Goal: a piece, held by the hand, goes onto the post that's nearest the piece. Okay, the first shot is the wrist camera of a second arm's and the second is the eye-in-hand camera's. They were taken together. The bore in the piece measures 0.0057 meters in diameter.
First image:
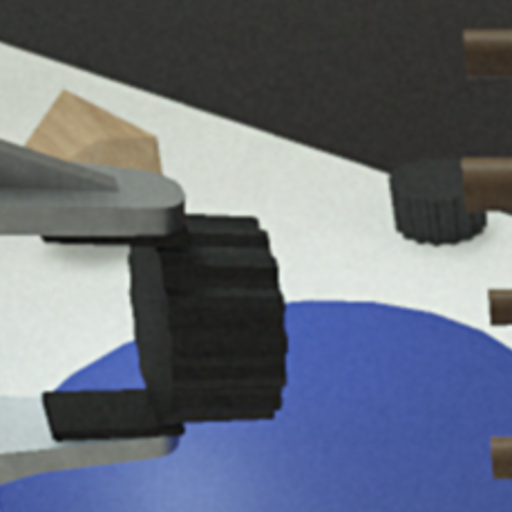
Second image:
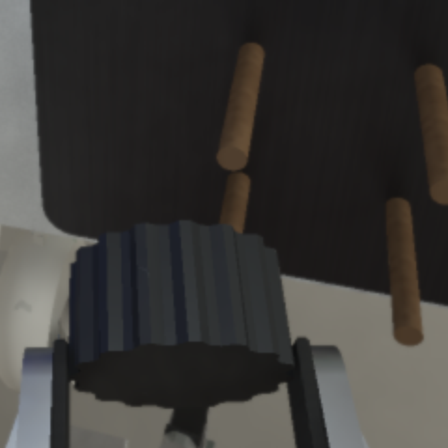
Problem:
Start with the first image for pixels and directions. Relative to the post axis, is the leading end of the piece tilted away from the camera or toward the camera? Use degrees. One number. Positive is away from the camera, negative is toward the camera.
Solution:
25

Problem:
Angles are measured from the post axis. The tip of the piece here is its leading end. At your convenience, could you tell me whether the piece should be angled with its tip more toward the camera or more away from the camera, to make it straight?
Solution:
Toward
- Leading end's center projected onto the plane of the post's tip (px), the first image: [491, 313]
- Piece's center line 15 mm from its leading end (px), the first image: [150, 319]
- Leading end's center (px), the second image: [173, 266]
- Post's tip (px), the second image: [231, 158]
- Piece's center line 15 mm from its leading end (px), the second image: [180, 376]

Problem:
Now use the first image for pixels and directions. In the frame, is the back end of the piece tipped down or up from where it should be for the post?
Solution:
up

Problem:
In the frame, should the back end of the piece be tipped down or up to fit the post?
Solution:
down
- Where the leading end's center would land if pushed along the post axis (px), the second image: [206, 126]
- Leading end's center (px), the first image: [260, 319]
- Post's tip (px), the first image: [489, 307]

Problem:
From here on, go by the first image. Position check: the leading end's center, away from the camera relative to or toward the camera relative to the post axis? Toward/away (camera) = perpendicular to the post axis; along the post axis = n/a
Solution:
Away

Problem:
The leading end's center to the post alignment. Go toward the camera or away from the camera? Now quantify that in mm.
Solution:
Toward, 8.0 mm

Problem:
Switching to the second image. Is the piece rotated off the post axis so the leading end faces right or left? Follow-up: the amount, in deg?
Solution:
Left, 16°

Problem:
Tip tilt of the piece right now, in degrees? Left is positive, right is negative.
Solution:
+16°

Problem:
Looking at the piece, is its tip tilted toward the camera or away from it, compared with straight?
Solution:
toward

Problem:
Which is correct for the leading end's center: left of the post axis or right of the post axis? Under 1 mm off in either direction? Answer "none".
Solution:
Left

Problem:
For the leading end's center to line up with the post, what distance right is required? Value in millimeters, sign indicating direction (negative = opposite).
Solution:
5.5
